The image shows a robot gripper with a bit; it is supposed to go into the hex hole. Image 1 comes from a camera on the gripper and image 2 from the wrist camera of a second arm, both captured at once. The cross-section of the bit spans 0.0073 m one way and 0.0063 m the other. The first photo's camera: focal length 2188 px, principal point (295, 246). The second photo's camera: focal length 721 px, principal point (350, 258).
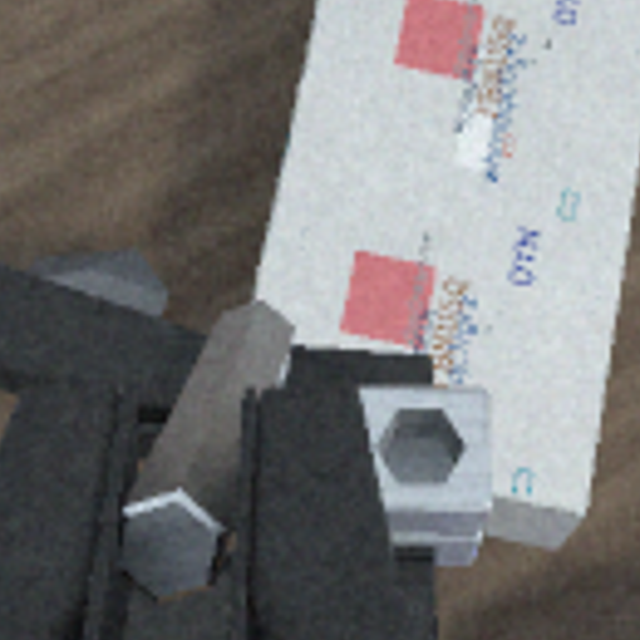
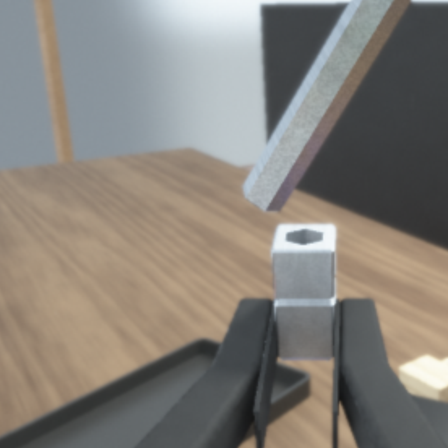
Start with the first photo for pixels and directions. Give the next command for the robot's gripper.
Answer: Tilt the bit's back end 2.8 deg right and 31.5 deg away from the camera, pivoting on its leading end. Turn it 17.8 deg clockwise, as seen from its back end. Shift the bit 14.5 mm right and 5.5 mm toward the camera. Then guide it straight in.
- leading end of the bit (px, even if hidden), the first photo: (255, 339)
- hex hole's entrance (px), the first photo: (420, 447)
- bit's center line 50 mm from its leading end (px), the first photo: (179, 521)
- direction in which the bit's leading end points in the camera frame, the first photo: [0.08, -0.18, 0.98]
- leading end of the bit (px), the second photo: (260, 200)
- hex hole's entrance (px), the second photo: (304, 236)
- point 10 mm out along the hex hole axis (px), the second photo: (302, 185)
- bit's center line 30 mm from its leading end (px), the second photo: (358, 37)
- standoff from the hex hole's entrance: 12.3 mm
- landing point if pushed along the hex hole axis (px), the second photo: (264, 270)
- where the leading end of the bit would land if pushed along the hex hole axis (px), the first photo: (259, 382)
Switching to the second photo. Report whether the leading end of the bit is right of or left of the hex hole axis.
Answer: left
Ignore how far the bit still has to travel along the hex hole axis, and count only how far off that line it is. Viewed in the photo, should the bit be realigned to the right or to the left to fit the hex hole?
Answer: Right
